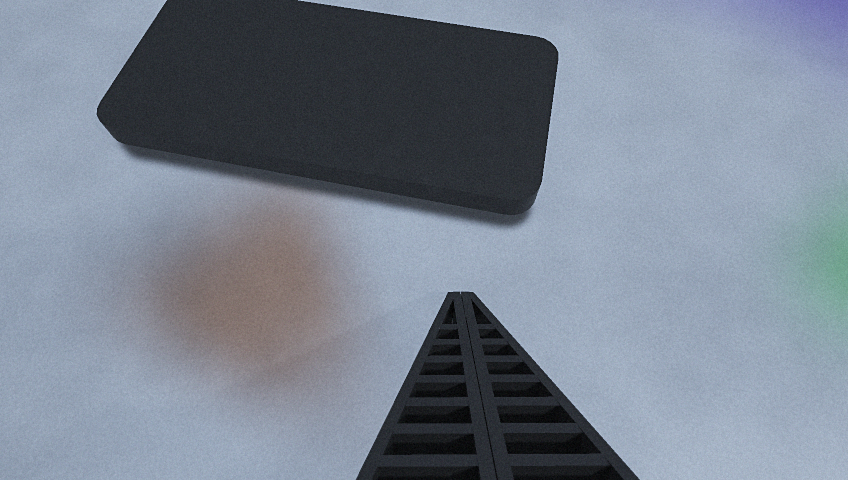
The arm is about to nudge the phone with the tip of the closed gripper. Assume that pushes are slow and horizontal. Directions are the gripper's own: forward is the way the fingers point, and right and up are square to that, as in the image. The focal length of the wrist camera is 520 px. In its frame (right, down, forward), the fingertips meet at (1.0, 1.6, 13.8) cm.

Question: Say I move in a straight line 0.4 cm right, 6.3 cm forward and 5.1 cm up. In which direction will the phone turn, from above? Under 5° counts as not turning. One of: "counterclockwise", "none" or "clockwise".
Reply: counterclockwise

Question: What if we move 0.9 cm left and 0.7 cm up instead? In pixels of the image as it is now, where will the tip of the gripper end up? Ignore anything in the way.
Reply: (426, 275)
